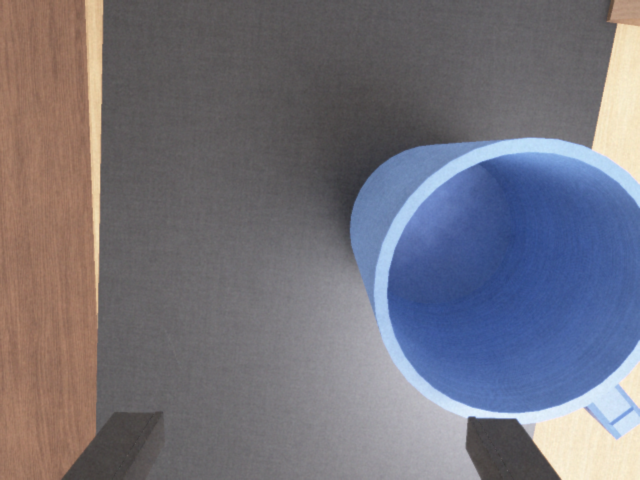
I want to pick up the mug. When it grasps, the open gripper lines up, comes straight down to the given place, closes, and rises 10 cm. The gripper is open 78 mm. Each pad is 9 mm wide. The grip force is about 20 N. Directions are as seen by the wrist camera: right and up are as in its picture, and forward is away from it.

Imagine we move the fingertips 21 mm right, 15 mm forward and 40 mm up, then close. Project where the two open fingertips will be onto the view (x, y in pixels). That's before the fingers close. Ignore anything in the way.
(253, 268) and (521, 272)

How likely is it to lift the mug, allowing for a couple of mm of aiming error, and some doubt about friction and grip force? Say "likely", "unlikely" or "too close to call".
likely

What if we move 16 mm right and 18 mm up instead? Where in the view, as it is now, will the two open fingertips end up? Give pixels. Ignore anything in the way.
(224, 358) and (525, 363)

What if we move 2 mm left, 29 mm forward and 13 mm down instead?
(187, 432) and (430, 435)

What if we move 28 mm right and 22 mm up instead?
(273, 342) and (574, 346)
